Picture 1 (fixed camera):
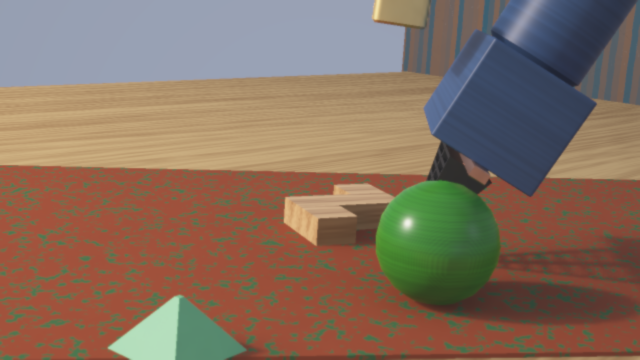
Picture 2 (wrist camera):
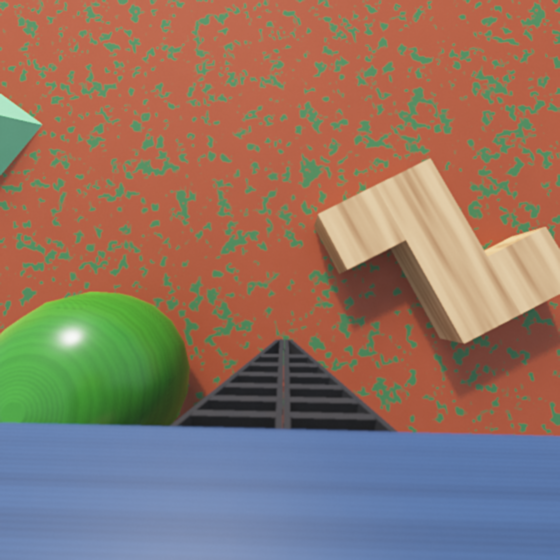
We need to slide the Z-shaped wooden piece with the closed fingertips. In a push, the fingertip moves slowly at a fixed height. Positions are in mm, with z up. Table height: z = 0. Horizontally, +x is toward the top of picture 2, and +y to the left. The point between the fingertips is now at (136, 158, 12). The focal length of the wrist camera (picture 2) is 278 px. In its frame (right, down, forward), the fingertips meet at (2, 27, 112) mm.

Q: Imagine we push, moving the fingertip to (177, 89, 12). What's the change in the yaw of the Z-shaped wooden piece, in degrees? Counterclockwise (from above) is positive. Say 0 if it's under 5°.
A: 0

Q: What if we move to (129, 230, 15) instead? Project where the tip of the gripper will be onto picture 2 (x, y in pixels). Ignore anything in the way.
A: (99, 365)
